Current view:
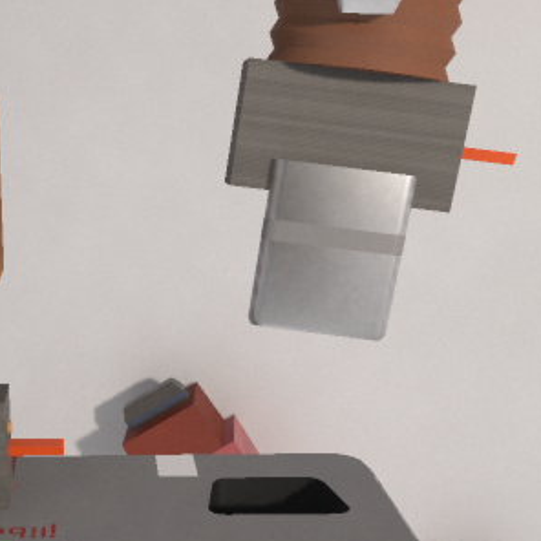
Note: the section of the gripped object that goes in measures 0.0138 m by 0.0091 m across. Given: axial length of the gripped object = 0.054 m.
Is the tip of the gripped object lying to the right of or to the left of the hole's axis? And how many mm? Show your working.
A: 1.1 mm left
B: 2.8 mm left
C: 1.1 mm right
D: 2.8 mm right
Tip at (310, 325), hole at (273, 495)
Gap along the axis ≈ 18.2 mm
Pushed straight in, it lands at (300, 488)
Its miss has a component of 26.0 px to the right
Scale that way ≈ 9.4 px/mm
Offset = 26.0 / 9.4 = 2.8 mm
Final answer: D

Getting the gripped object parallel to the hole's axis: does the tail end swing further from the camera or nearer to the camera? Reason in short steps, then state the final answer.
If it were straight, the gripped object would be seen about 76° from end-on
It's seen about 81° from end-on
Its tail end leans 81 - 76 = 5° further from the camera, so its tip points nearer to the camera
Final answer: Nearer

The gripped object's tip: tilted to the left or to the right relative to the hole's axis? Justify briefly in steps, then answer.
Tip at (310, 325)
20 mm back along its center line: (346, 125)
If it were straight, that would be at (322, 124)
The difference has a component of 24.4 px to the right
At about 10.52 px/mm, that's 24.4 / 10.52 = 2.3 mm
Its tail end leans asin(2.3 / 20) = 7° that way, so its tip points to the left
Final answer: Left

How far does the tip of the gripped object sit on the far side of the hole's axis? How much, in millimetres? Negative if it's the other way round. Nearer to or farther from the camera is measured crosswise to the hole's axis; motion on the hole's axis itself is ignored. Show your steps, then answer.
Tip at (310, 325), hole at (273, 495)
Gap along the axis ≈ 18.2 mm
Pushed straight in, it lands at (300, 488)
Its miss has a component of 8.5 px further from the camera
Scale that way ≈ 3.59 px/mm
Offset = 8.5 / 3.59 = 2.4 mm
Final answer: 2.4
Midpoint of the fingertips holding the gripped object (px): (340, 3)
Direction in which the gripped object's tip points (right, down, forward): [-0.12, 0.95, 0.28]
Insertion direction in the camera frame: [0.01, 0.94, 0.34]
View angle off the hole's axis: 67°
